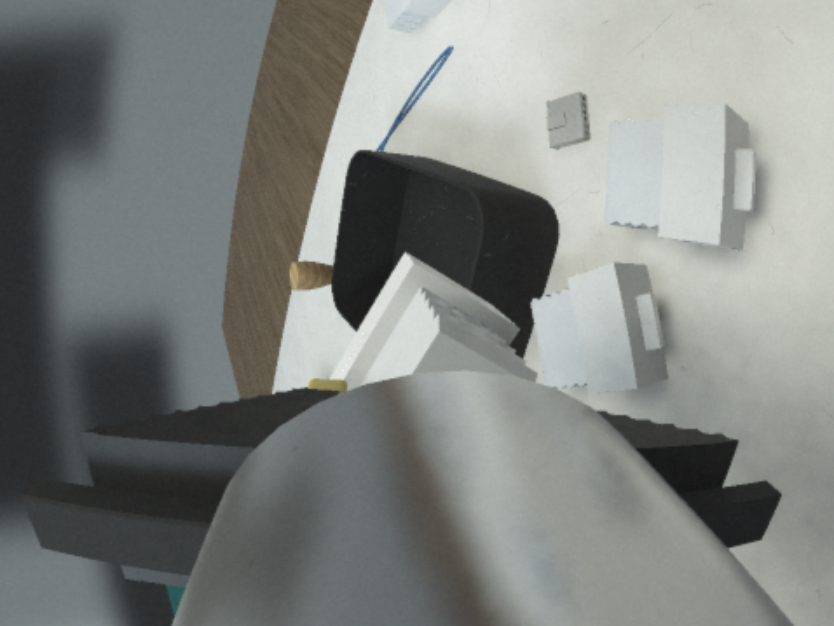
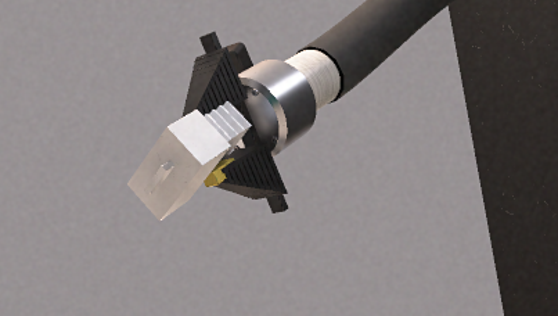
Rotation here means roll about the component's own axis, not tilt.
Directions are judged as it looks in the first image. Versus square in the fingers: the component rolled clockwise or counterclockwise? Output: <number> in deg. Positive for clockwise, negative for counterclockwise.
28
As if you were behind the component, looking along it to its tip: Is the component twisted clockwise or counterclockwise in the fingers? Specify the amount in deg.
28° clockwise
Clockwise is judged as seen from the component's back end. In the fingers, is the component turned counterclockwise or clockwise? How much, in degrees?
28° clockwise
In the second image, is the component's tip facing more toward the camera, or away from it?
toward
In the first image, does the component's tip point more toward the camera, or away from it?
away
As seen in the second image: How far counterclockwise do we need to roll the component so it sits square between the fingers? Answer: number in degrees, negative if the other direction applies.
-28
